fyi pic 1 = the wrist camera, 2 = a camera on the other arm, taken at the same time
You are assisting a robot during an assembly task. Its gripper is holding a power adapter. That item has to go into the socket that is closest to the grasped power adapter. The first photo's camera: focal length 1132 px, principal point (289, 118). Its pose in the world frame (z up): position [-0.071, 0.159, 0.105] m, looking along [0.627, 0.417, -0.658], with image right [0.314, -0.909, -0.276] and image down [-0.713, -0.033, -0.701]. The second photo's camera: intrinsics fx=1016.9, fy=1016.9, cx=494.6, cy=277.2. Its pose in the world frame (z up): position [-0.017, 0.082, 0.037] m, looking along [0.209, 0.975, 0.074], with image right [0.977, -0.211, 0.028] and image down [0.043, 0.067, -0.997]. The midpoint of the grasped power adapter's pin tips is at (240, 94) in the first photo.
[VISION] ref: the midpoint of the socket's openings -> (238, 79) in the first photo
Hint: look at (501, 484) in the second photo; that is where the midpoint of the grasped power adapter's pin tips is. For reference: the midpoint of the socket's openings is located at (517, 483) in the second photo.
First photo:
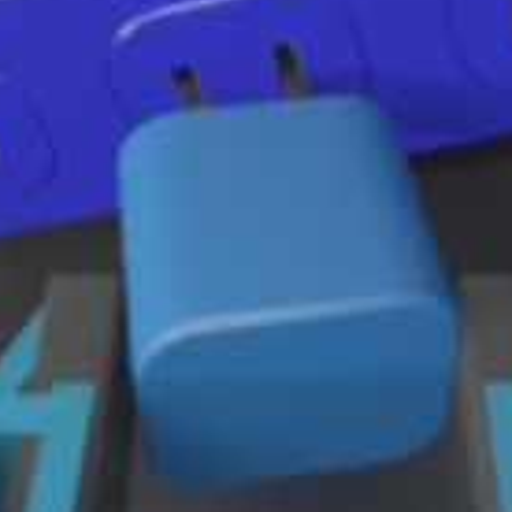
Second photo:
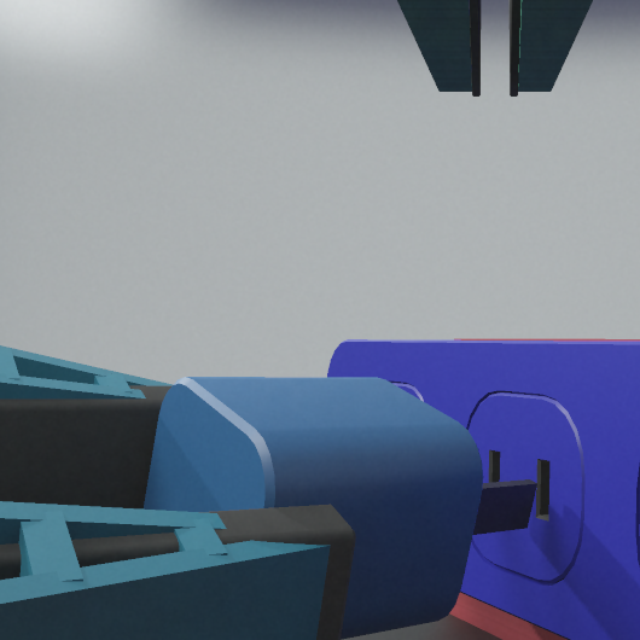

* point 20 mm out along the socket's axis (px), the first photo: (232, 200)
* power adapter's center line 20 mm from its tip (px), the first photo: (264, 212)
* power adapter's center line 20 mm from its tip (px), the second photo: (380, 495)
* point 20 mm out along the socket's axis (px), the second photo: (387, 490)
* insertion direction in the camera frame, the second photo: [0.86, 0.06, 0.51]
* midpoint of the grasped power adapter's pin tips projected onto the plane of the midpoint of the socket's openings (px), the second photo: (518, 484)
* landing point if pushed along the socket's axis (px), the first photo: (241, 79)
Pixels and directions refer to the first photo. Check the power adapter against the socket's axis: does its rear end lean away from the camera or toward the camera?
toward
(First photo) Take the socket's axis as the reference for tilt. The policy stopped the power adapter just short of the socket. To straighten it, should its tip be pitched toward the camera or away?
Its tip should be pitched toward the camera.
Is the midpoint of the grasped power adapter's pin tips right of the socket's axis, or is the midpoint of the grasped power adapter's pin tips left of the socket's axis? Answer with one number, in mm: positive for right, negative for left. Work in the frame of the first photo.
0.3
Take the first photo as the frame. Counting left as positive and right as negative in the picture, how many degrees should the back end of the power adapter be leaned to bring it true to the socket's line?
9°
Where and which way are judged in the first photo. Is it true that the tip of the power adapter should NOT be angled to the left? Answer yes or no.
yes
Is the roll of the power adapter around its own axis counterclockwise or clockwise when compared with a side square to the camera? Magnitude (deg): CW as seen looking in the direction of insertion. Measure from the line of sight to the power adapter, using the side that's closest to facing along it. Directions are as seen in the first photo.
clockwise, 7°
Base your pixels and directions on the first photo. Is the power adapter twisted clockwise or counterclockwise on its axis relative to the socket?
clockwise
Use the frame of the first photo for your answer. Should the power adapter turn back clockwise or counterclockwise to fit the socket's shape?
counterclockwise
